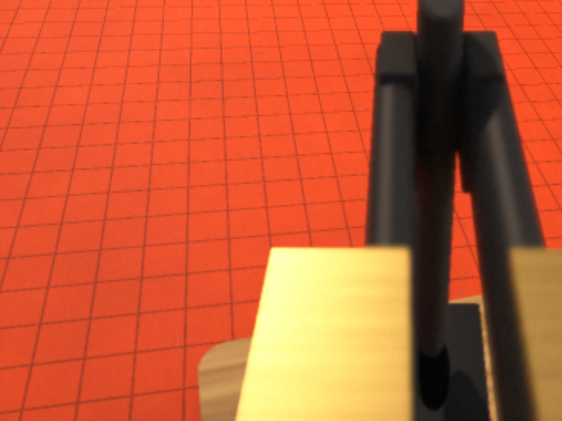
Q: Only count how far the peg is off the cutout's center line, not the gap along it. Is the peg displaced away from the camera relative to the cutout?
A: Yes
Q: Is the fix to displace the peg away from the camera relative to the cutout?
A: No
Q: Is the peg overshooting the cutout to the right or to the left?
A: left
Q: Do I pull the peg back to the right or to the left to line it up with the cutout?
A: right
